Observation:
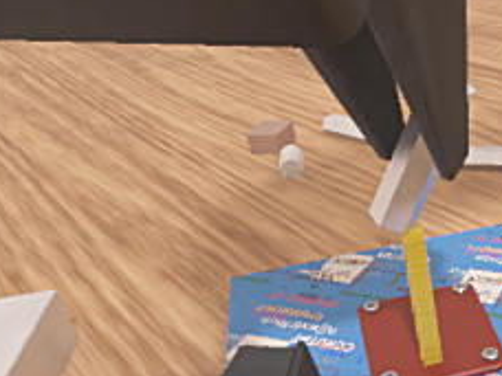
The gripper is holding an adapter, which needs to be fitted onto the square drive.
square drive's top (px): [411, 229]
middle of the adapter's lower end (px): [391, 220]
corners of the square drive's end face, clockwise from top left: [399, 226], [419, 222], [423, 232], [402, 236]
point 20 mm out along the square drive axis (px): [401, 167]
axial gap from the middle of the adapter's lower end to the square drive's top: 3.4 mm
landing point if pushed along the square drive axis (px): [392, 230]
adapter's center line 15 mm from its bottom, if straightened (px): [383, 174]

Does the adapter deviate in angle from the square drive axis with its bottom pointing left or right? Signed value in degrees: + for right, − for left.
-29

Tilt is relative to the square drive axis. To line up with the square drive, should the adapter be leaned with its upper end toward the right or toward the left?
Its upper end should be leaned toward the left.

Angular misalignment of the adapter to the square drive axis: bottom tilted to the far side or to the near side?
far side
